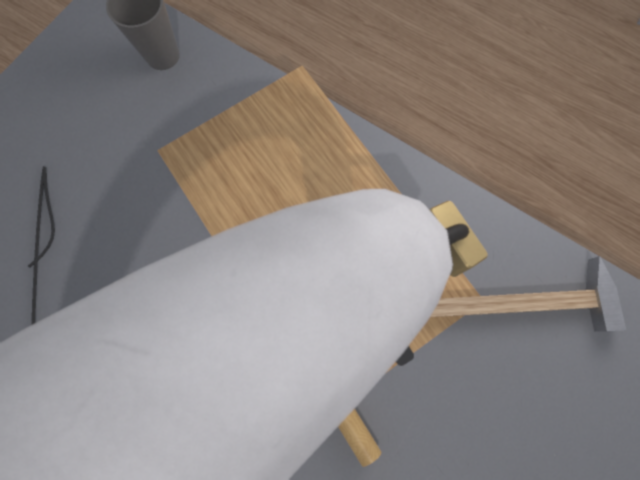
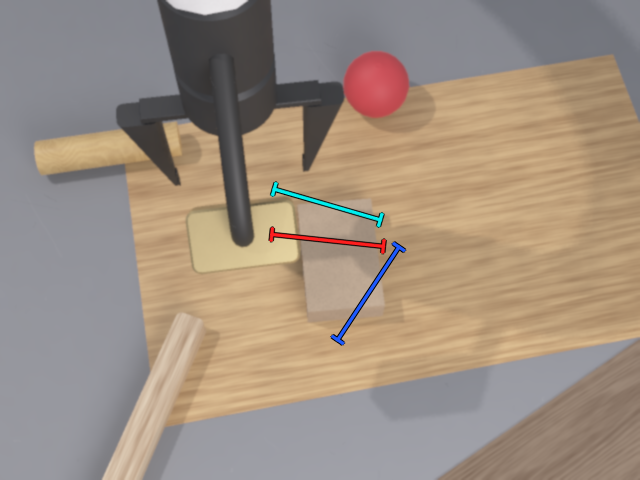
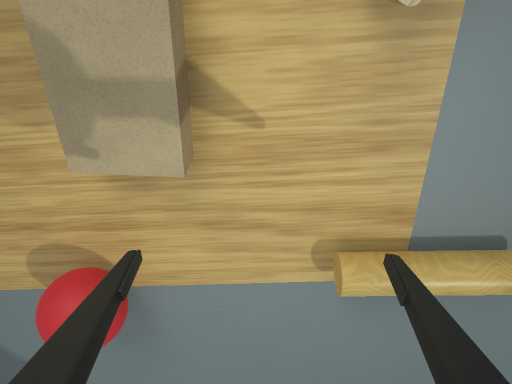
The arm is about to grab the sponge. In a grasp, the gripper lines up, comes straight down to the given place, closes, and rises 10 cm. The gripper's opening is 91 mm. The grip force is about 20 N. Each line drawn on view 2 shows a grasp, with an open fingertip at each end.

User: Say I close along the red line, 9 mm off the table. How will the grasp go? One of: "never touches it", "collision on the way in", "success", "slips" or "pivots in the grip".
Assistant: success

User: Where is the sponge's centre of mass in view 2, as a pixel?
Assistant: [339, 259]
